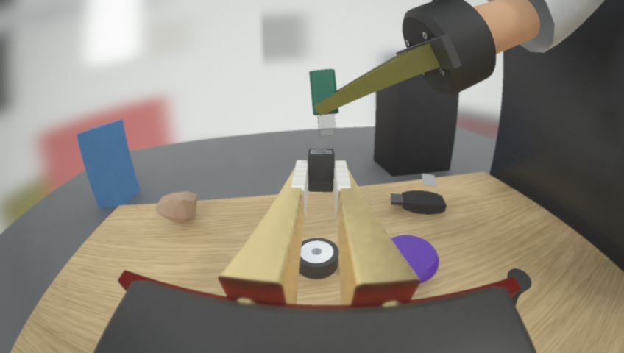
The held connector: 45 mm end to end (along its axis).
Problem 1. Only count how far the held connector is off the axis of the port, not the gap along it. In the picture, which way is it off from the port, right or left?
right

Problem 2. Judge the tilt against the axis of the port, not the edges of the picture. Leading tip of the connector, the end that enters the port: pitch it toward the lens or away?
Away

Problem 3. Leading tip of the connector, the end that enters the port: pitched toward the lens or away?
Toward the lens

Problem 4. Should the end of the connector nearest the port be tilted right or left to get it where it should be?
left

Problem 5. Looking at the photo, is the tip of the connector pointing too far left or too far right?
It's pointing too far right.

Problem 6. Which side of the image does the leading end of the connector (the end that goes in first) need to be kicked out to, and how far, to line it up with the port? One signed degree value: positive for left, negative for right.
5°

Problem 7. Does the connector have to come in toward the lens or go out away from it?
in
